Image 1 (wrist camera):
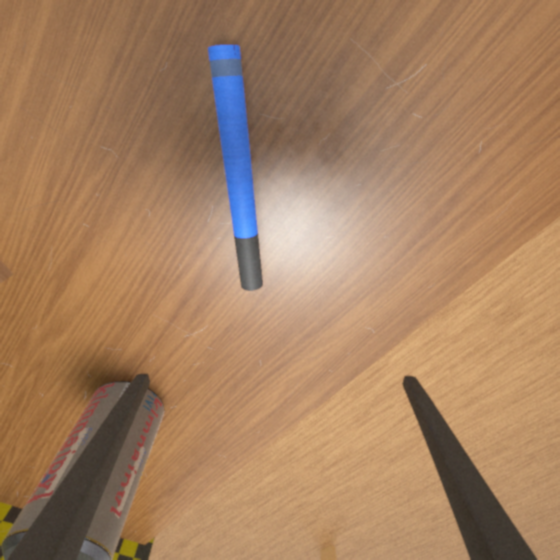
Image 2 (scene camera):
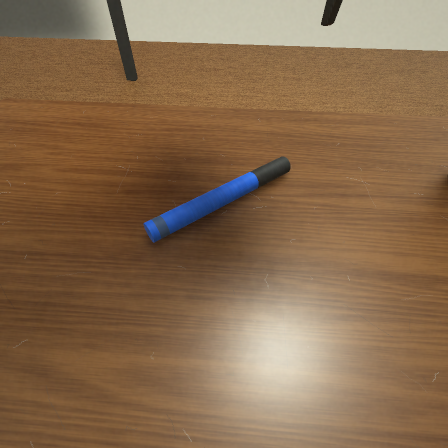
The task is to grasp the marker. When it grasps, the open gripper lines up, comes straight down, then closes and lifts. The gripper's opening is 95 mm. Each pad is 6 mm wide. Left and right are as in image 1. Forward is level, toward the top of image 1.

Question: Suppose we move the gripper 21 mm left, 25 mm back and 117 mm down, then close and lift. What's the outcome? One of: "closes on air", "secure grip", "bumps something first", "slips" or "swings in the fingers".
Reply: secure grip

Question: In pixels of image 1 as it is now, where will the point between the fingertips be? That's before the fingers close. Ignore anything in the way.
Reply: (249, 278)
